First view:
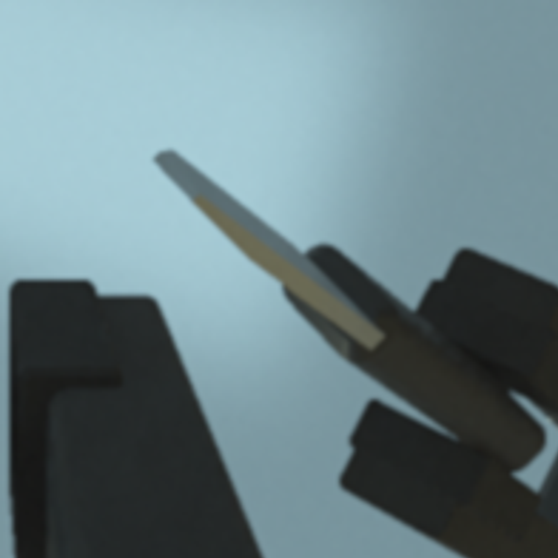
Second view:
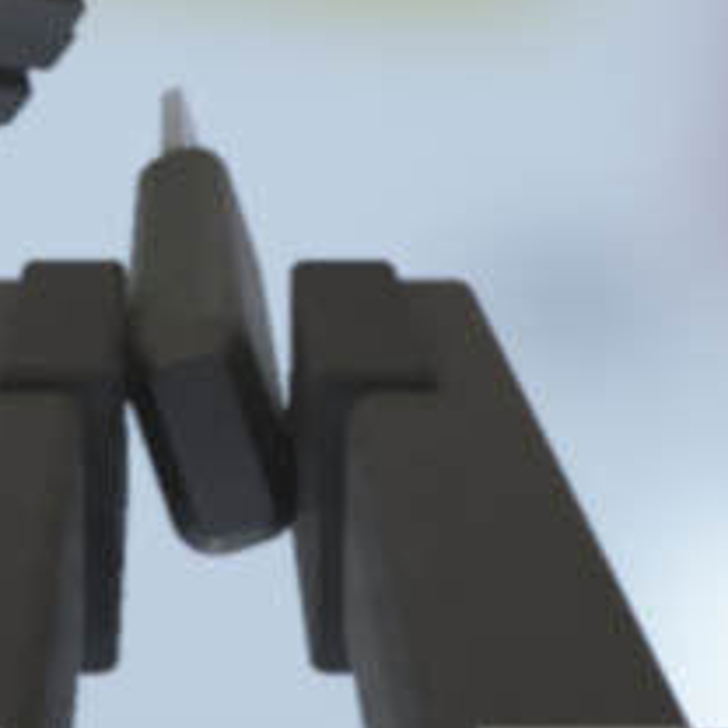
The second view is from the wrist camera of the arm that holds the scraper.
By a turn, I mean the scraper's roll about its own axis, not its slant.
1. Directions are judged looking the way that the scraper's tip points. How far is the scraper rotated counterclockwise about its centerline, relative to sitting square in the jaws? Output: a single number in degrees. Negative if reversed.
+18

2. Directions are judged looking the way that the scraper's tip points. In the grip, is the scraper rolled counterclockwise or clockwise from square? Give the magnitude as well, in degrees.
18 degrees counterclockwise

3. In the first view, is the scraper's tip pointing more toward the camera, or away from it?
Toward

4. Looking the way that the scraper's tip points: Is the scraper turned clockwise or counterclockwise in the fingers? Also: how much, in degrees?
18 degrees counterclockwise
